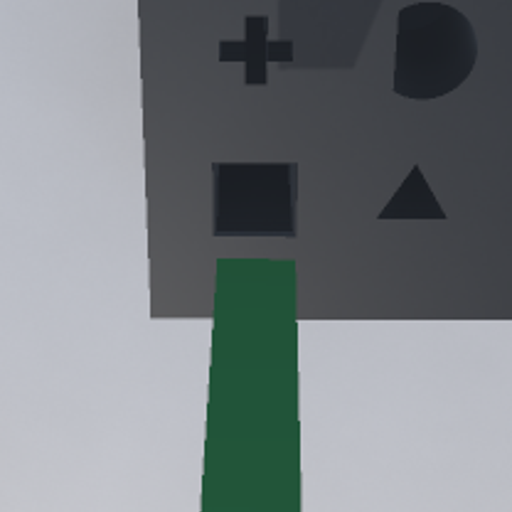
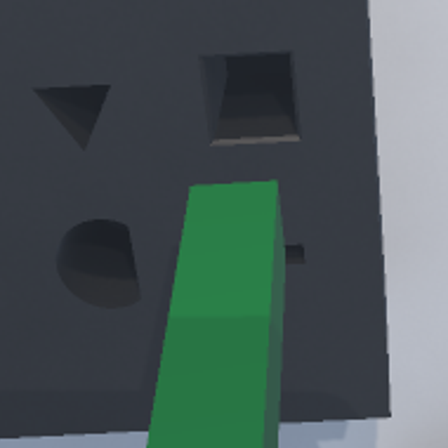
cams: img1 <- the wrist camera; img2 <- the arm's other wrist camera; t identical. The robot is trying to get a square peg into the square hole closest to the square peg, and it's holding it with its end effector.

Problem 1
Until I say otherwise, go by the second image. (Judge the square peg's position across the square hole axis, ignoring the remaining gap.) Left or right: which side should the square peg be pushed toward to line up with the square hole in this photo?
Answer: left

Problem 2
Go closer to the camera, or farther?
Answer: Closer.
